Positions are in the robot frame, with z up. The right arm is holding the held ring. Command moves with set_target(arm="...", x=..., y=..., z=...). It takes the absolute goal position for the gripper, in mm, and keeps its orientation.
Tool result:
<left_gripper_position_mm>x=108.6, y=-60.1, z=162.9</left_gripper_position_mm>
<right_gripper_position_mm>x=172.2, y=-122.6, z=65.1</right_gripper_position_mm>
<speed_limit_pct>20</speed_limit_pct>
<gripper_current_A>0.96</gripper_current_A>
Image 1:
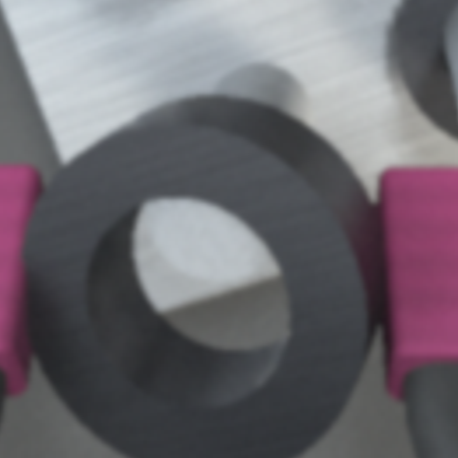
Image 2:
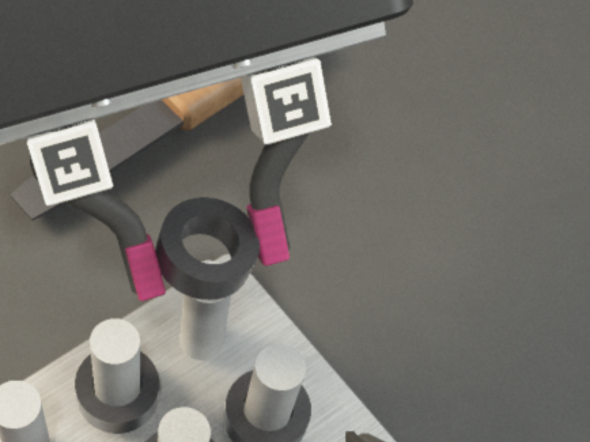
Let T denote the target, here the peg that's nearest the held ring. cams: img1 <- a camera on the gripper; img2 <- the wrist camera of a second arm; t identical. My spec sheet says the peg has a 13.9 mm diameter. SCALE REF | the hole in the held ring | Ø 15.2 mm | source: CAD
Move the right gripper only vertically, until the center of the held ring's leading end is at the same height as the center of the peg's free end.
set_target(arm="right", x=172.2, y=-122.6, z=42.8)
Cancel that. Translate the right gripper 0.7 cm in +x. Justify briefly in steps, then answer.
Now at x=172.2, y=-122.6, z=65.1
Move by x=7.0, y=0.0, z=0.0
x: 172.2 + 7.0 = 179.2
y: -122.6 + 0.0 = -122.6
z: 65.1 + 0.0 = 65.1
=> set_target(arm="right", x=179.2, y=-122.6, z=65.1)
